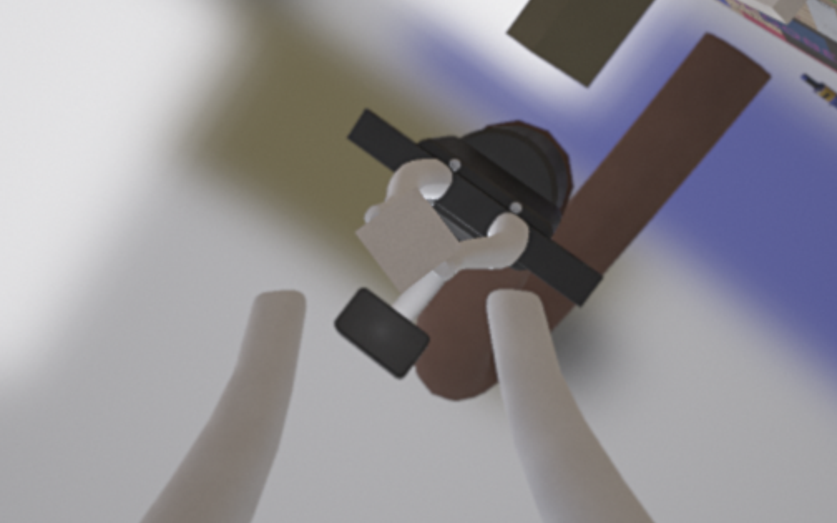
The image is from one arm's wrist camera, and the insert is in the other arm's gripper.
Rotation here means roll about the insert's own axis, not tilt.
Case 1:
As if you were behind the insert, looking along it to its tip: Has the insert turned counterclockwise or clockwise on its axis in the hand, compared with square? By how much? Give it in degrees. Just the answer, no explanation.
16.2° counterclockwise

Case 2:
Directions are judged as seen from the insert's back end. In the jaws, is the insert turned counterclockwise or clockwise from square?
Counterclockwise
